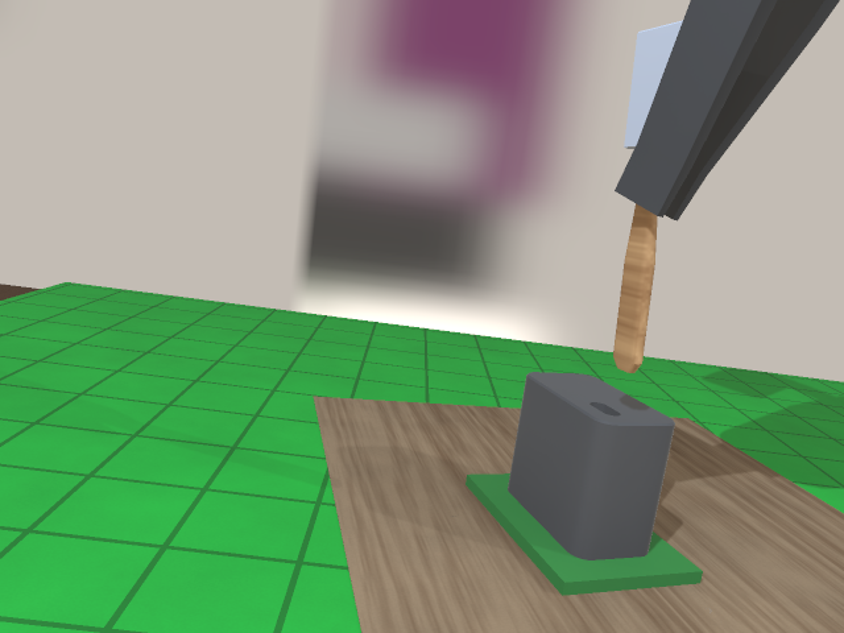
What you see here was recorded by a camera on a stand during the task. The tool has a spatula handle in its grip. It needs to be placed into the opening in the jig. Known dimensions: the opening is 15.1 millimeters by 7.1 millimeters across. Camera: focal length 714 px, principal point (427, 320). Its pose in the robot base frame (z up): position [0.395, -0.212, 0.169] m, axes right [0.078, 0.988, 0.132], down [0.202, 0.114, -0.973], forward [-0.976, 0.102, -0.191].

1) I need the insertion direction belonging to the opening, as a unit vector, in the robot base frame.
[0.00, 0.00, -1.00]
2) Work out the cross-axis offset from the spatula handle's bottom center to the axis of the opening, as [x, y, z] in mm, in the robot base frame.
[-4.4, -3.3, 0.0]
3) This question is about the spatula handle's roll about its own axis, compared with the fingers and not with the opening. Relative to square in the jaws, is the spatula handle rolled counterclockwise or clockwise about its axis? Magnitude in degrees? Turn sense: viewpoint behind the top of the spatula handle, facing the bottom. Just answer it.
24° clockwise
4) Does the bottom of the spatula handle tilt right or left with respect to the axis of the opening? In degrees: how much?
4° right
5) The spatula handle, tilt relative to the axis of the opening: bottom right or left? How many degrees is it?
4° right
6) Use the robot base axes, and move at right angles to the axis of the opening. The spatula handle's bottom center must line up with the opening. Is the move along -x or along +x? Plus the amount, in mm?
4.4 mm -x
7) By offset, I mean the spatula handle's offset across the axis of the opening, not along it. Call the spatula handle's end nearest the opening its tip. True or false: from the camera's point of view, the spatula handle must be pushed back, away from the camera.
True
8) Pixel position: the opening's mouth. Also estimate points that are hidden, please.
(605, 408)
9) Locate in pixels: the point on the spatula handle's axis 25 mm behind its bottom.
(634, 302)
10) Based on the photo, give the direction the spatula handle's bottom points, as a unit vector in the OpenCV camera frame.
[-0.07, 0.98, 0.19]
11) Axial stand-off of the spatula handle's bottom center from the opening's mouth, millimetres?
16.7 mm
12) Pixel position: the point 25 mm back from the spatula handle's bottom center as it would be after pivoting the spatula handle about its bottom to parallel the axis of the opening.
(638, 303)
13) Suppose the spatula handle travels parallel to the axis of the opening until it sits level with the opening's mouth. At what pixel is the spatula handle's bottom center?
(617, 413)
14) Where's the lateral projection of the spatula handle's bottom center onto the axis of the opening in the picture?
(613, 366)
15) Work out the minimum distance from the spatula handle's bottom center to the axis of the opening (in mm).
5.5
